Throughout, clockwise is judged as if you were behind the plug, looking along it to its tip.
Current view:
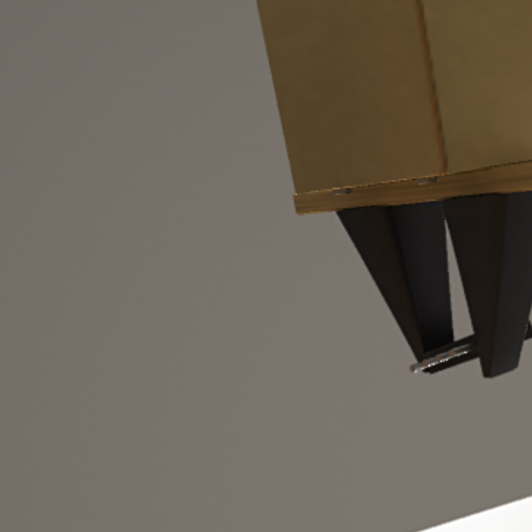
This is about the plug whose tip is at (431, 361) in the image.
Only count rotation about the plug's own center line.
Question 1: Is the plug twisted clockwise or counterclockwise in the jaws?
clockwise
